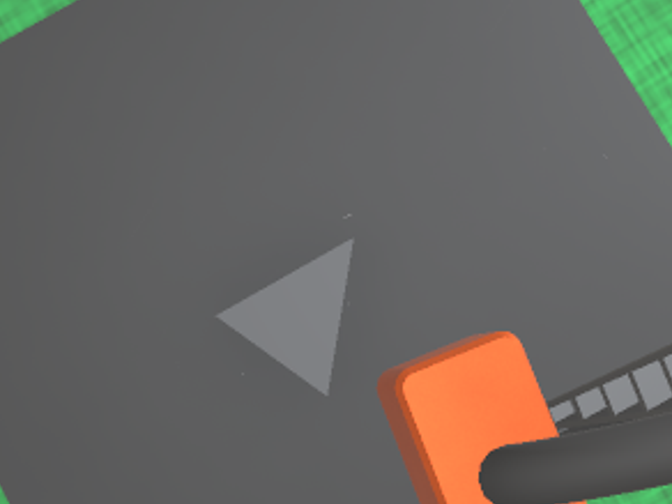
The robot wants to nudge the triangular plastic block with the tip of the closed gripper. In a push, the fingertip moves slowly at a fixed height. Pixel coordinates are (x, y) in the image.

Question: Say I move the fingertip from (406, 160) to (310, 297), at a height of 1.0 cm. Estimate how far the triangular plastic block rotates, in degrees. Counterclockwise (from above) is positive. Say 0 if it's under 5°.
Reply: 0
